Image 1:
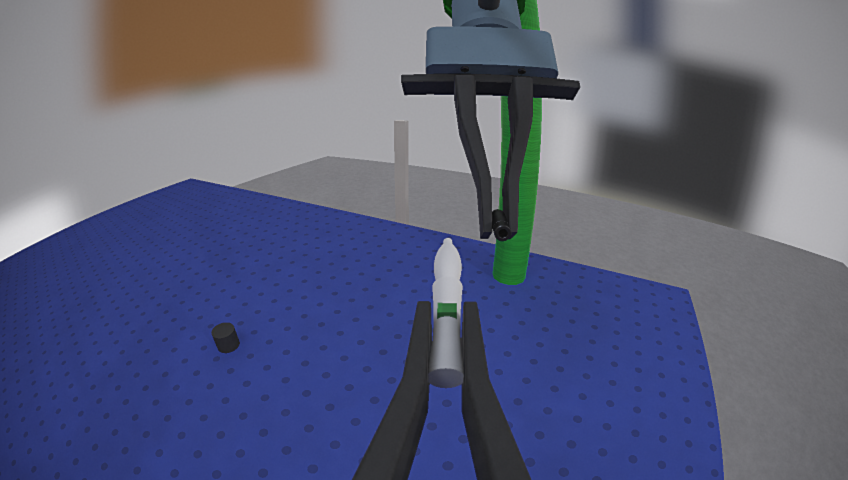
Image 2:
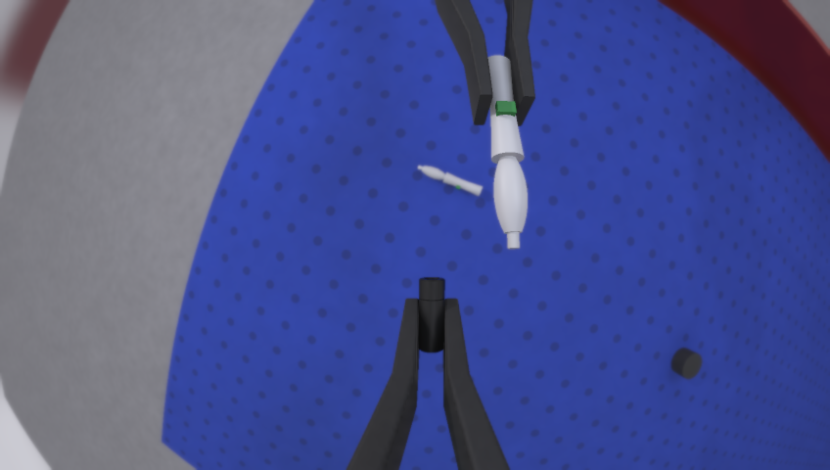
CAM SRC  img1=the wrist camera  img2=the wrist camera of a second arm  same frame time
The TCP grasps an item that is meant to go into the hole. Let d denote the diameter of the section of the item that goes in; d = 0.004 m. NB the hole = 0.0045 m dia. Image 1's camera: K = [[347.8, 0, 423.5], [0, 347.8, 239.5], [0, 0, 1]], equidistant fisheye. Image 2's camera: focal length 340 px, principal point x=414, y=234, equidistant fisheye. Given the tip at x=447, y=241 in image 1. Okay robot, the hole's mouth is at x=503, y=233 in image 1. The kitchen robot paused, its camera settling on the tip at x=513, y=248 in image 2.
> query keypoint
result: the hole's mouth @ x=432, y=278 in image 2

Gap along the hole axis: 9.7 mm
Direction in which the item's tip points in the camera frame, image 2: [0.00, 0.99, -0.17]
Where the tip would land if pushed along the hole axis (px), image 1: x=448, y=232
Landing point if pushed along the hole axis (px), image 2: x=513, y=278
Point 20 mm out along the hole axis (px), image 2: x=432, y=216
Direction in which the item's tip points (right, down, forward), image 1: [0.06, -0.57, 0.82]
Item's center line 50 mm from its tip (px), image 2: x=502, y=111
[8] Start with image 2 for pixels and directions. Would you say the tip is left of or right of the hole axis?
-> Right
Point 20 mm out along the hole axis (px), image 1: x=508, y=252
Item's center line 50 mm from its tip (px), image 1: x=446, y=324
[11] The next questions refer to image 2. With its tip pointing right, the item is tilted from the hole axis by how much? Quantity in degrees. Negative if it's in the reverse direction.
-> 2.0
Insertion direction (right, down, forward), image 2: [0.00, 1.00, 0.01]
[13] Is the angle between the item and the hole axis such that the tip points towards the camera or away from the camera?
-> Towards
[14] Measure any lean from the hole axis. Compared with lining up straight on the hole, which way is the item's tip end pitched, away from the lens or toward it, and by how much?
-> Toward the lens, 10.1°
